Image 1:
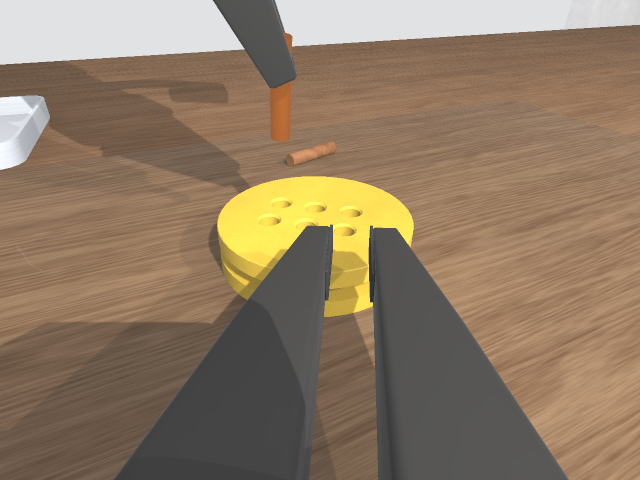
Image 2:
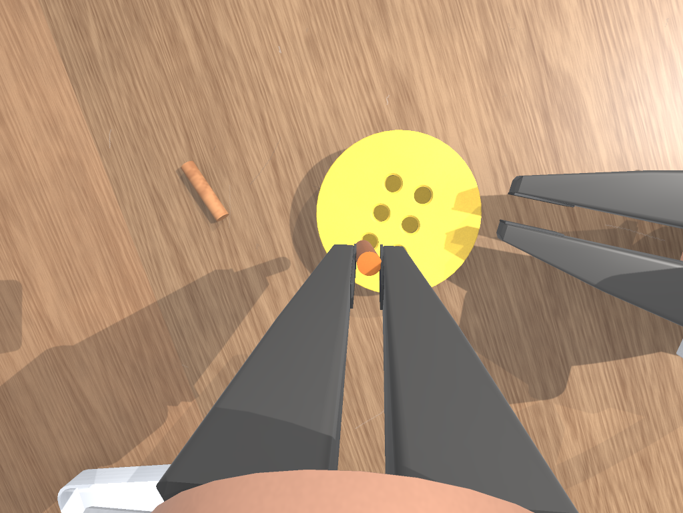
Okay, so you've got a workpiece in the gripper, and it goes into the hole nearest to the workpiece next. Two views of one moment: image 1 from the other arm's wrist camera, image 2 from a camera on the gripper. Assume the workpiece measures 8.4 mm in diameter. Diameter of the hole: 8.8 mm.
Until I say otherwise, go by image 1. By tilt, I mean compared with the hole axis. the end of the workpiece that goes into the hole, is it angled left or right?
left
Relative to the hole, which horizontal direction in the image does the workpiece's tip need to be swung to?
Right
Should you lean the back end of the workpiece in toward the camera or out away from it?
away
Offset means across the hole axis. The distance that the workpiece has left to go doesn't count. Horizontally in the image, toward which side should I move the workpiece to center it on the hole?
The left.
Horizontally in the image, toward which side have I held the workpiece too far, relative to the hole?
The right.
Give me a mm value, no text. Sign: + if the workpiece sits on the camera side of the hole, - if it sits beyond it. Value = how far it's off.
1.2
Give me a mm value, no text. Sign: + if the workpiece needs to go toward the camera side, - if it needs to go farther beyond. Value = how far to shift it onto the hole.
-1.2
